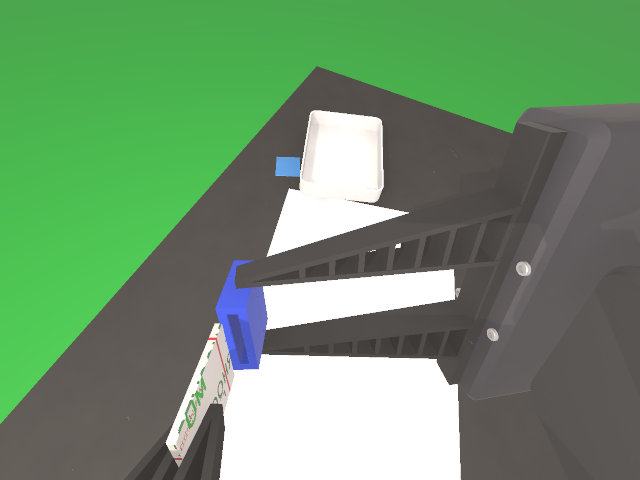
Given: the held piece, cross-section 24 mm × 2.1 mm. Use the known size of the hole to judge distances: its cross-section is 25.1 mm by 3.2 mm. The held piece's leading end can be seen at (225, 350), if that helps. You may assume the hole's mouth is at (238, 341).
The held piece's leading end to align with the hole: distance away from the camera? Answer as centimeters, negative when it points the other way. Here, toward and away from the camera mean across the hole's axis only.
0.09
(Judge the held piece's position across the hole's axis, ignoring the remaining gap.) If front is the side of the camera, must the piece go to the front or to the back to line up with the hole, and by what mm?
To the back, 0.9 mm.
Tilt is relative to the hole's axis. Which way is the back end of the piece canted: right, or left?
It's canted left.
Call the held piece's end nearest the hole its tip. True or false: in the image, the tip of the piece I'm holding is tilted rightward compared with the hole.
True
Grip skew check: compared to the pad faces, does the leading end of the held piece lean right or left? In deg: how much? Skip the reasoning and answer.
0°
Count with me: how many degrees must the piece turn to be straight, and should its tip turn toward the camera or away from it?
2 degrees, toward the camera.
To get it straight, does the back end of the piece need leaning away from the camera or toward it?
Away from the camera
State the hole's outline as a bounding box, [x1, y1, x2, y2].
[227, 315, 249, 364]
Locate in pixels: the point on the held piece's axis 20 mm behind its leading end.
(203, 415)
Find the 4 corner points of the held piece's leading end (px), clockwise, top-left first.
(214, 322), (222, 322), (234, 374), (228, 374)
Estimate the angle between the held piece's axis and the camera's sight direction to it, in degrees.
53°
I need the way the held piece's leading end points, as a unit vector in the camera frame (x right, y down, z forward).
[0.00, -0.51, 0.86]
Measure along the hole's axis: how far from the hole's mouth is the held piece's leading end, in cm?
0.47 cm
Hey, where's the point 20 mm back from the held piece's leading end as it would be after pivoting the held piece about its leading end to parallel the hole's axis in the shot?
(205, 417)
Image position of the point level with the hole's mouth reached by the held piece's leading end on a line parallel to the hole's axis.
(229, 337)
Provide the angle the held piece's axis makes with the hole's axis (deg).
3°
